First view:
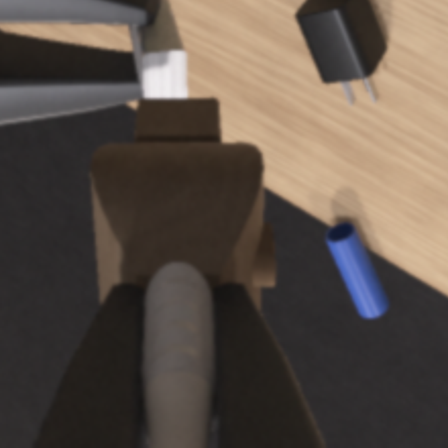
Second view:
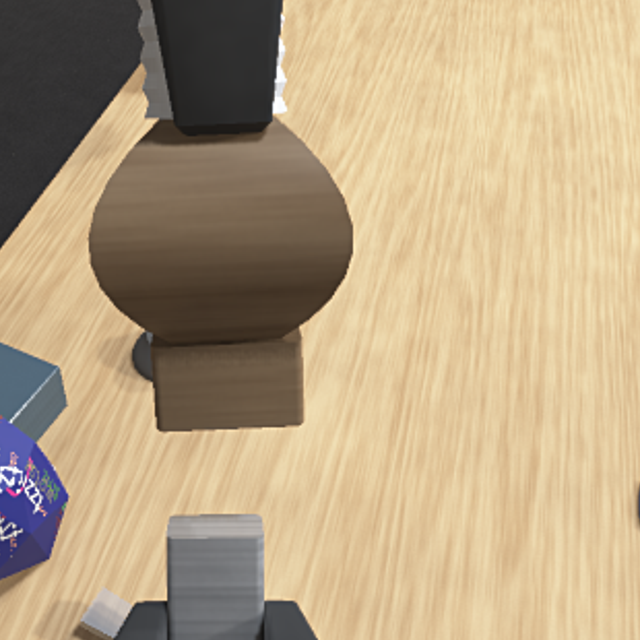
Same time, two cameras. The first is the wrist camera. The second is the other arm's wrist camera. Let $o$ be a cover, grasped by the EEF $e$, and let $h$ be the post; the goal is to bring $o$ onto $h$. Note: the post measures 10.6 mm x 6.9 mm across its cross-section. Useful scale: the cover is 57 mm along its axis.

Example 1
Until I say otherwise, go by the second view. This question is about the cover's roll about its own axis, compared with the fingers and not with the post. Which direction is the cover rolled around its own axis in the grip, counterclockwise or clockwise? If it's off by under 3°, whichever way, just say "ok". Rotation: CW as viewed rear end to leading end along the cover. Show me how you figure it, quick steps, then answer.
Across its leading end, its midline runs from [159, 410] to [300, 404]
Square in the fingers, that would run from [159, 410] to [300, 404]
So it's rolled about 0°
=> ok
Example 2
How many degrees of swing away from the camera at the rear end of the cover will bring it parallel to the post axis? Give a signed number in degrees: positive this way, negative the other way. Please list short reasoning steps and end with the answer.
If it were straight, the cover would be seen about 76° from end-on
It's seen about 67° from end-on
Its rear end leans 76 - 67 = 9° toward the camera, so its leading end points away from the camera
=> 9
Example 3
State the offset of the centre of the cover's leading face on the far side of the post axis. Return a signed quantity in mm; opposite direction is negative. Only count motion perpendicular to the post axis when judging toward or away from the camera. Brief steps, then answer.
The second view: leading end at [229, 407], post at [215, 525]
The first view: leading end at [179, 141], post at [165, 80]
Let g be the gap along the axis, d the offset away from the second view's camera, and s the offset to the right in the second view
s ≈ 1.7 mm
In the second view it looks 12.4 mm out along the axis: 0.93 g + 0.36 d = 12.4
In the first view it looks -0.3 mm across the axis (right is positive): 0.98 d - 0.18 s = -0.3
Solving: g = 13.3 mm, d = 0.0 mm
=> 0.0
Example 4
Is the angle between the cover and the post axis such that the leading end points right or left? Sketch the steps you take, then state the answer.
Leading end at [229, 407]
20 mm back along its center line: [221, 228]
If it were straight, that would be at [228, 224]
The difference has a component of 7.7 px left
At about 9.47 px/mm, that's 7.7 / 9.47 = 0.8 mm
Its rear end leans asin(0.8 / 20) = 2° that way, so its leading end points right
=> right
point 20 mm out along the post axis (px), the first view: [186, 161]
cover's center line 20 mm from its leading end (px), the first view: [179, 237]
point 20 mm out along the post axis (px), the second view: [213, 347]
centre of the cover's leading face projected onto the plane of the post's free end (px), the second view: [230, 525]
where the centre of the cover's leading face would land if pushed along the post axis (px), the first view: [165, 89]
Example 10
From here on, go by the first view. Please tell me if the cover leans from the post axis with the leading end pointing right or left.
right
